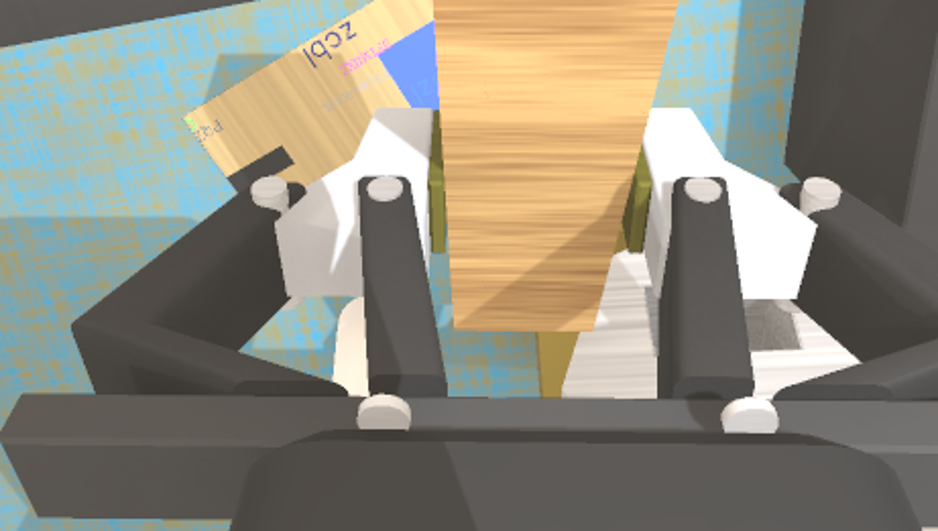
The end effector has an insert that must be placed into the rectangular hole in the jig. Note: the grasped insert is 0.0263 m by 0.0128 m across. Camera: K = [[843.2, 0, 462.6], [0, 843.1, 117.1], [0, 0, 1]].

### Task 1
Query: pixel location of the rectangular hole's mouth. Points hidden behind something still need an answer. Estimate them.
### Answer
(720, 315)

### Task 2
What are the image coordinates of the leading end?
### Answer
(522, 300)

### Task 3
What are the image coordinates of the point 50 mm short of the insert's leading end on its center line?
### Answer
(535, 153)

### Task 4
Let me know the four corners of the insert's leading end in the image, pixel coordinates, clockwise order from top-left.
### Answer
(455, 269), (587, 270), (592, 331), (454, 330)

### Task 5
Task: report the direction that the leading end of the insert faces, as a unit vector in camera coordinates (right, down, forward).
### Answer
[0.02, 0.60, 0.80]

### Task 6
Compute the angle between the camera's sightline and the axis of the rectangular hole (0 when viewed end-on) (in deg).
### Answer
25°

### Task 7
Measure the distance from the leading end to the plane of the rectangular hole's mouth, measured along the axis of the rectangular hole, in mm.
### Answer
10.6 mm

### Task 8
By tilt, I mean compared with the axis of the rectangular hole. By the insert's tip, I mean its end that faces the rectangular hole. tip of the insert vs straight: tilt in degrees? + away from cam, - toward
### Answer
-2°

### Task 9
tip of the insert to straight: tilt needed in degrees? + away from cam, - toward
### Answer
+2°

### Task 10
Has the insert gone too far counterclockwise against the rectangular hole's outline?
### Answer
No

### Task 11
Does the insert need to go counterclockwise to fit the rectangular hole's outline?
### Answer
Yes

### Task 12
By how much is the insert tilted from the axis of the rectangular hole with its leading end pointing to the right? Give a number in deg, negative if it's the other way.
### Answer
-3
